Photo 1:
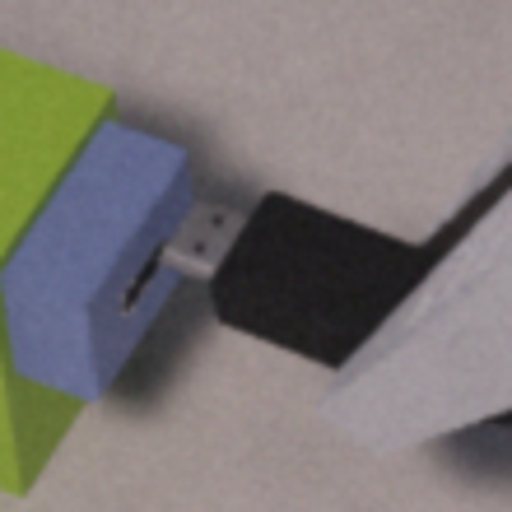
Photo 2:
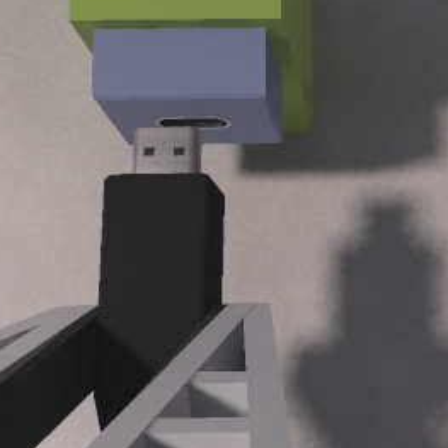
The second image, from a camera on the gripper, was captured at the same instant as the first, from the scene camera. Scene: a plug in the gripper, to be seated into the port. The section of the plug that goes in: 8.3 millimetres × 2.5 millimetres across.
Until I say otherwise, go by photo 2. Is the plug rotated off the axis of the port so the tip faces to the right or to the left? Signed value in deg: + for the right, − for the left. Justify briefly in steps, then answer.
Tip at (168, 129)
20 mm back along its center line: (162, 287)
If it were straight, that would be at (166, 286)
The difference has a component of 4.2 px to the left
At about 8.69 px/mm, that's 4.2 / 8.69 = 0.5 mm
Its rear end leans asin(0.5 / 20) = 1° that way, so its tip points to the right
=> 1
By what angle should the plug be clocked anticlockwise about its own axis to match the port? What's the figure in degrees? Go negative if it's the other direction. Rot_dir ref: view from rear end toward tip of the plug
-4
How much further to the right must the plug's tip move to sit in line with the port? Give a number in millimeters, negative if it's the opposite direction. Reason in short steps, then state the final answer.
Tip at (168, 129), port at (193, 123)
Gap along the axis ≈ 5.6 mm
Pushed straight in, it lands at (168, 87)
Its miss has a component of 24.9 px to the left
Scale that way ≈ 8.06 px/mm
Offset = 24.9 / 8.06 = 3.1 mm
=> 3.1
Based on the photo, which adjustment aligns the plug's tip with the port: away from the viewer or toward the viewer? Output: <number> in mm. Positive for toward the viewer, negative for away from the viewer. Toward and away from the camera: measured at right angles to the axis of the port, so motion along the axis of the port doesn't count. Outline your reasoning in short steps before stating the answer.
Photo 2: tip at (168, 129), port at (193, 123)
Photo 1: tip at (181, 230), port at (143, 277)
Let g be the gap along the axis, d the offset away from photo 2's camera, and s the offset to the right in photo 2
s ≈ -3.1 mm
In photo 2 it looks 1.0 mm out along the axis: 0.92 g + 0.38 d = 1.0
In photo 1 it looks -5.7 mm across the axis (down is positive): 0.72 d - 0.69 s = -5.7
Solving: g = 5.6 mm, d = -10.9 mm
=> -10.9
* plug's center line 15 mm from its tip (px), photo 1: (313, 282)
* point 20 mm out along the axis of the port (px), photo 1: (319, 343)
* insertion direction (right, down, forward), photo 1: [-0.90, -0.31, 0.31]
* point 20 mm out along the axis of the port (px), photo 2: (192, 266)
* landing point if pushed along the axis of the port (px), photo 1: (131, 211)
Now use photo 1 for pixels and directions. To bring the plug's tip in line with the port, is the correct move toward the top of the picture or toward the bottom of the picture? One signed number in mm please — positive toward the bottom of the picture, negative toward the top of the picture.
5.7
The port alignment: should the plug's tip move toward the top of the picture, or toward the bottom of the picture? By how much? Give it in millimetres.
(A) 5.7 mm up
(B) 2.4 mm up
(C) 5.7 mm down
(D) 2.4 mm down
C
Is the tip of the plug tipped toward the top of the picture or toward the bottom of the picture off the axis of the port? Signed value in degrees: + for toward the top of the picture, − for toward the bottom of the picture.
1
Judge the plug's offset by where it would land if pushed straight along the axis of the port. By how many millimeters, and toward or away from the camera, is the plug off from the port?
9.7 mm toward the camera.
